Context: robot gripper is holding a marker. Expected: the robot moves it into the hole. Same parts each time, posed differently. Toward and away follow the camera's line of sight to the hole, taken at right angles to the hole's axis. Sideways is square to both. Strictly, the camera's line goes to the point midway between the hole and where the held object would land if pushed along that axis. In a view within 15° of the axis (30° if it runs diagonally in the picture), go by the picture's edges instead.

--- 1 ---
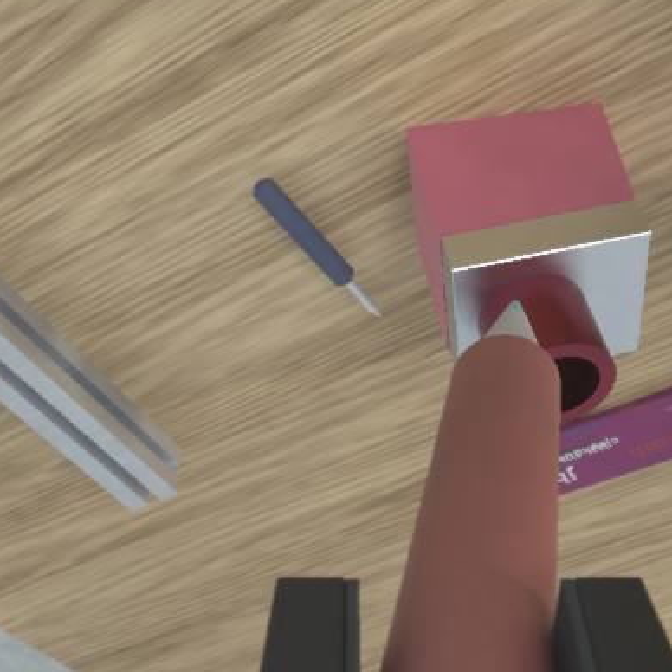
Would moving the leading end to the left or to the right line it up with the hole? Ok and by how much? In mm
Right, 2 mm
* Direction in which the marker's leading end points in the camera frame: [0.19, -0.44, 0.88]

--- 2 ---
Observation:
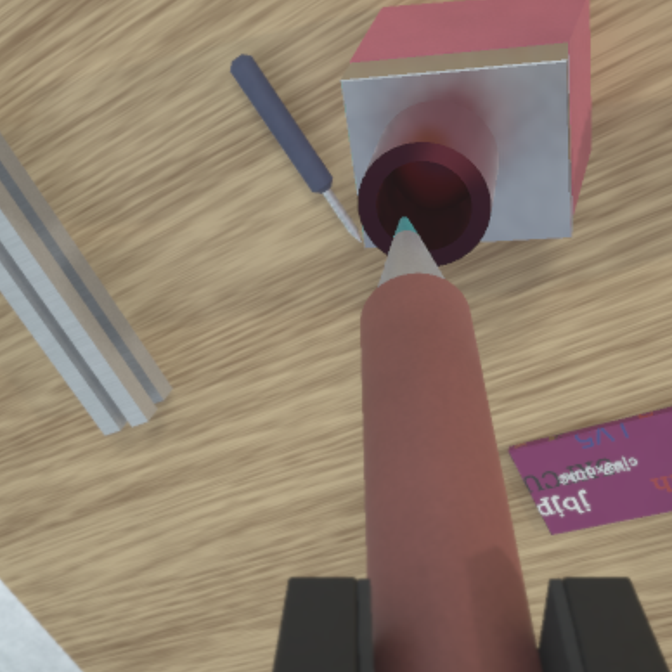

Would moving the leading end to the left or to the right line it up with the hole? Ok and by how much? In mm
Right, 3 mm
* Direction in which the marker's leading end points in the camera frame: [0.00, -0.58, 0.82]

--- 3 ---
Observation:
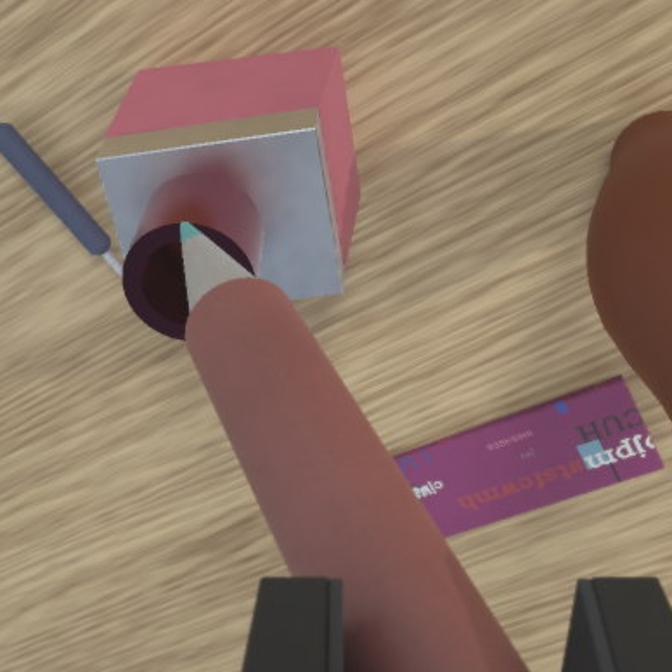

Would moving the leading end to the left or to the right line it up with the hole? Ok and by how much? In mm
Right, 4 mm
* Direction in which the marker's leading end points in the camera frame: [-0.35, -0.56, 0.75]

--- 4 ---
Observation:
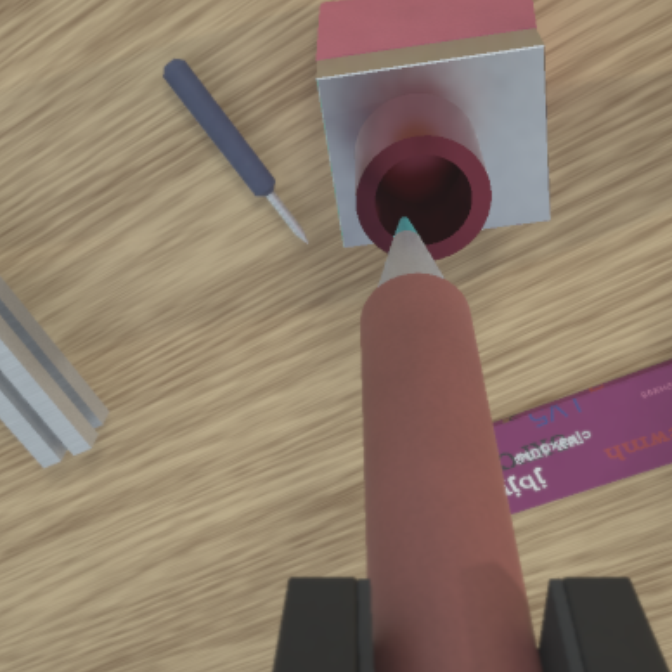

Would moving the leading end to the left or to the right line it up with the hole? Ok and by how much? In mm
Right, 4 mm
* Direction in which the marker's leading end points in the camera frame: [0.00, -0.58, 0.82]

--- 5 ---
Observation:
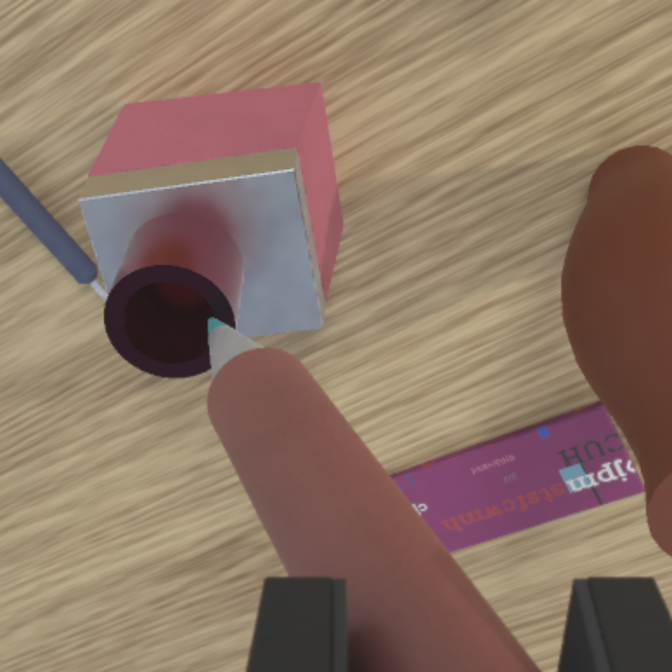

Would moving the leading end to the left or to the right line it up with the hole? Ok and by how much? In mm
Left, 8 mm
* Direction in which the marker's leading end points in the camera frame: [-0.32, -0.40, 0.86]

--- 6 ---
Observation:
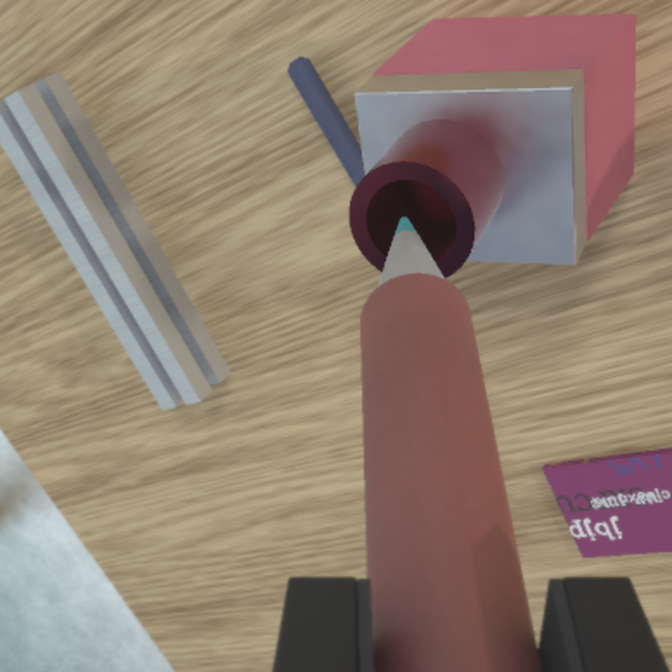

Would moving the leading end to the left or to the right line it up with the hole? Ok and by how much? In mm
Right, 1 mm
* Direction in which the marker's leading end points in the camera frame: [0.00, -0.58, 0.82]
